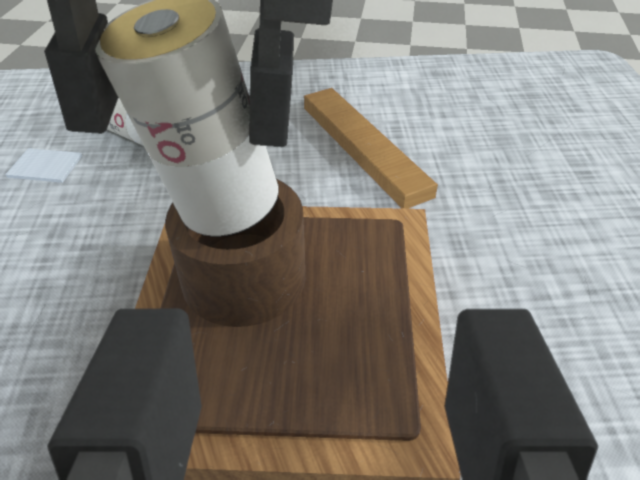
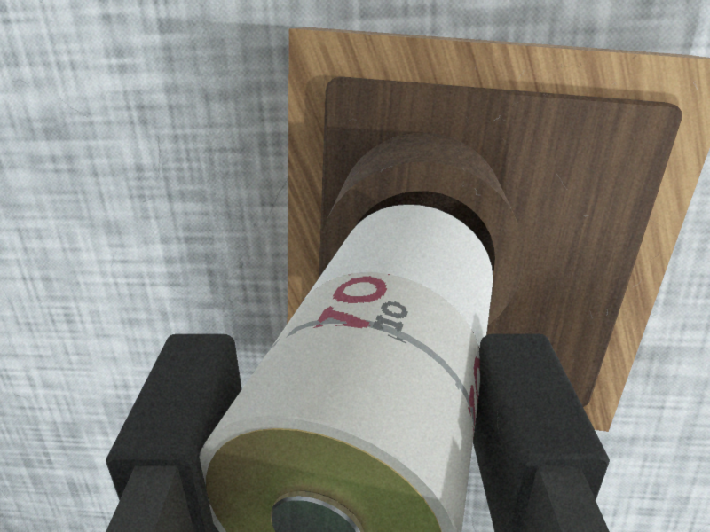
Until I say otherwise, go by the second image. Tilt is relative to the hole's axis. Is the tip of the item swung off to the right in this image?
Yes.

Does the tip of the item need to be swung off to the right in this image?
No.

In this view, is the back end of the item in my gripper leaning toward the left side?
Yes

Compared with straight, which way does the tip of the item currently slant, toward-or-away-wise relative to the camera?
Toward the camera

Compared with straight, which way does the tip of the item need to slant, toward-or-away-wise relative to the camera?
Away from the camera

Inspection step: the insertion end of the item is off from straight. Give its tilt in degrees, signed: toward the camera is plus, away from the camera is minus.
3.6°

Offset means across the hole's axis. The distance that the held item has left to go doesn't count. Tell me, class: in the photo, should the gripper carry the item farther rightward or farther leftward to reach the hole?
It should carry it farther rightward.
